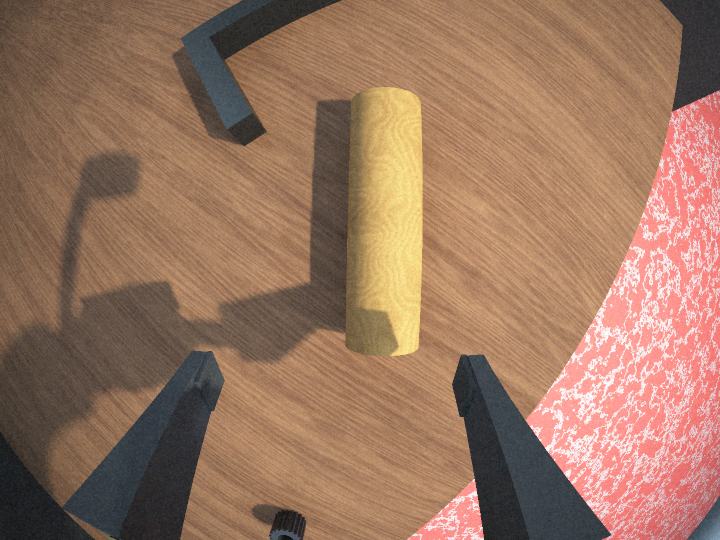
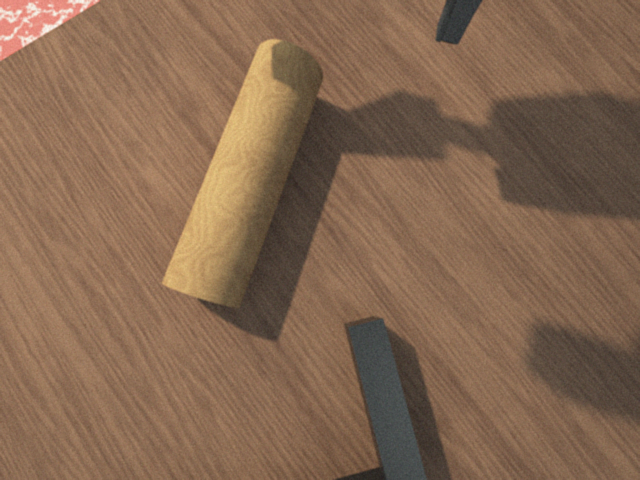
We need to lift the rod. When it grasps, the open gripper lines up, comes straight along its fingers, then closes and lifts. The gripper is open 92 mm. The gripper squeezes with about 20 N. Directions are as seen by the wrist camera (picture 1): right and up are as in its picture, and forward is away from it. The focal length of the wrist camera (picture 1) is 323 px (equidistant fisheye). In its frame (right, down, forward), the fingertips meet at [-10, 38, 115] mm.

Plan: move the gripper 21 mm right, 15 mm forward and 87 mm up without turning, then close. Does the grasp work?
No

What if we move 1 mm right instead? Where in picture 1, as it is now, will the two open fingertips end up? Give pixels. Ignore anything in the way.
[220, 366] and [457, 369]

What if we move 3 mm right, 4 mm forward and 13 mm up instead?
[228, 331] and [462, 333]
